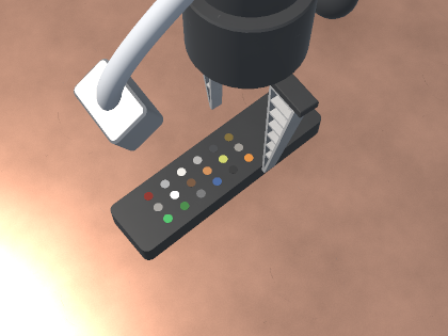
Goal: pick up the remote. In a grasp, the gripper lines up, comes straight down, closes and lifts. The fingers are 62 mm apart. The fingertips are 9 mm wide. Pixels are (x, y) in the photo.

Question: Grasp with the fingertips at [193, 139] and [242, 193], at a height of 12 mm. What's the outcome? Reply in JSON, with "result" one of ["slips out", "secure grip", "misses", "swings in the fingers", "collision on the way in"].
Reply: {"result": "secure grip"}
